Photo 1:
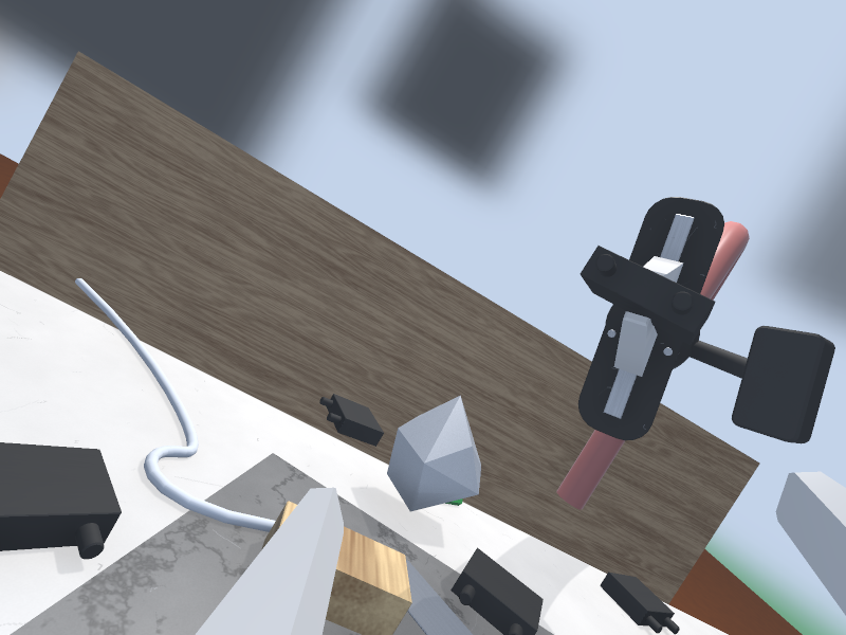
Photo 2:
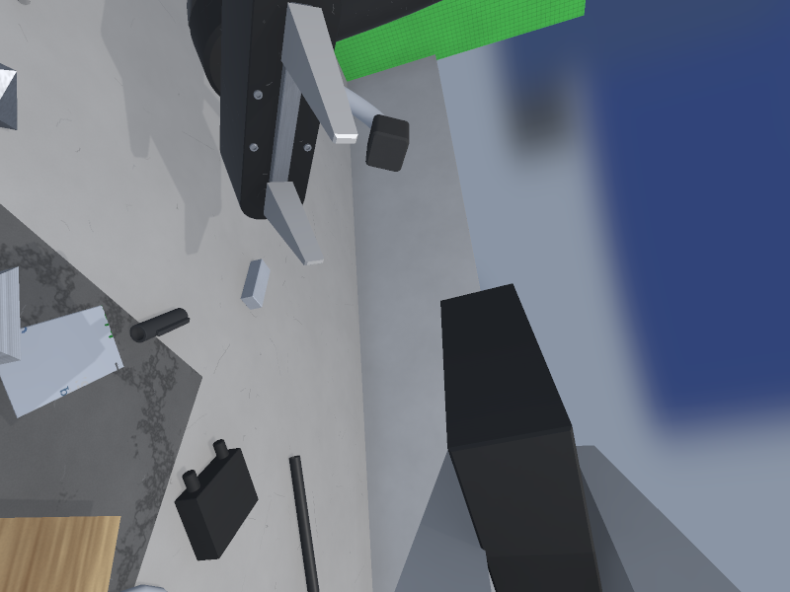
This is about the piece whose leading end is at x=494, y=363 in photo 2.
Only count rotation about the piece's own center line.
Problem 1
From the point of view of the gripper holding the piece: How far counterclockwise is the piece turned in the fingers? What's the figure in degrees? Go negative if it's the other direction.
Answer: 12
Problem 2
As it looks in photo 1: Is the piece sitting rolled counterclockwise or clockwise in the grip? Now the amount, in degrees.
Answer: Clockwise, 12 degrees
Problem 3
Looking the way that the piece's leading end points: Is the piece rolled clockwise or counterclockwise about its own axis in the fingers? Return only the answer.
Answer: Counterclockwise
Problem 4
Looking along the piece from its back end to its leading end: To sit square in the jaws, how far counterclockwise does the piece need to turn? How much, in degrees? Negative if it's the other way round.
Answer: -12
